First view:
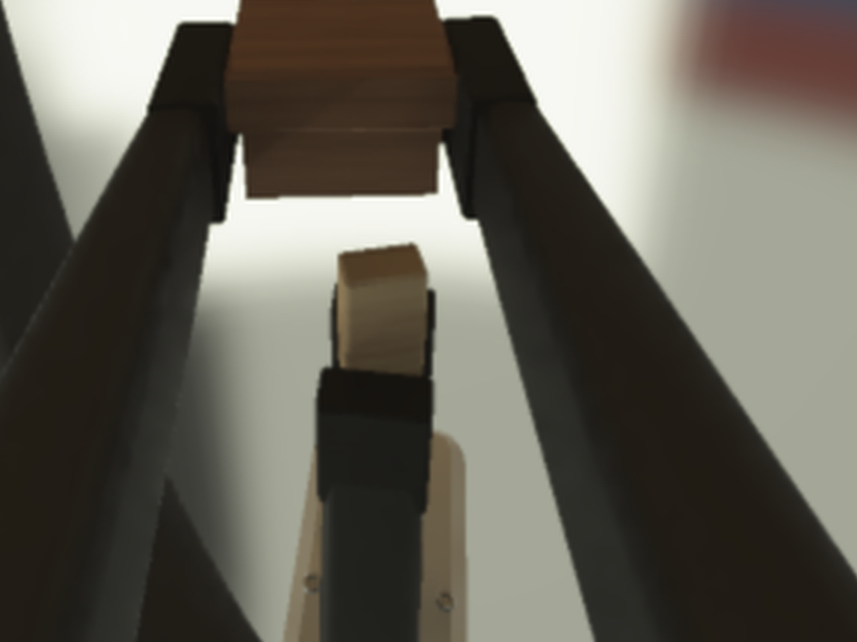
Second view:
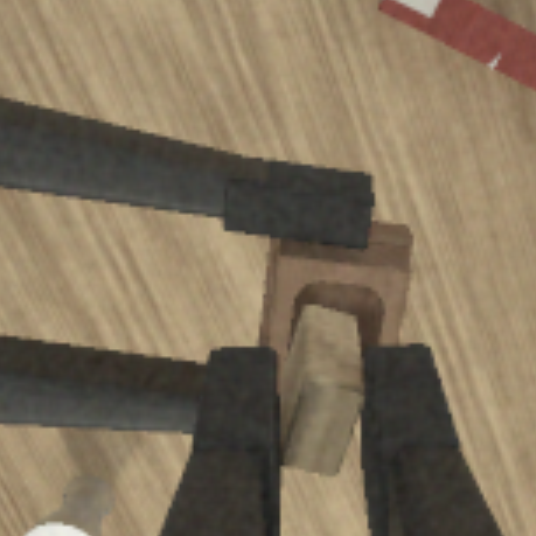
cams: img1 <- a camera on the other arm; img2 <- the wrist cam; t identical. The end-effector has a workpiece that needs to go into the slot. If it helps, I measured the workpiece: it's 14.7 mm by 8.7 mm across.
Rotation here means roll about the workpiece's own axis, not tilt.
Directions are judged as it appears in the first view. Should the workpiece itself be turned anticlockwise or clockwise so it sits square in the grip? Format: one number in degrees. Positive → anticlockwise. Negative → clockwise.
-17

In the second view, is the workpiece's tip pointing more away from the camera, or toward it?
away
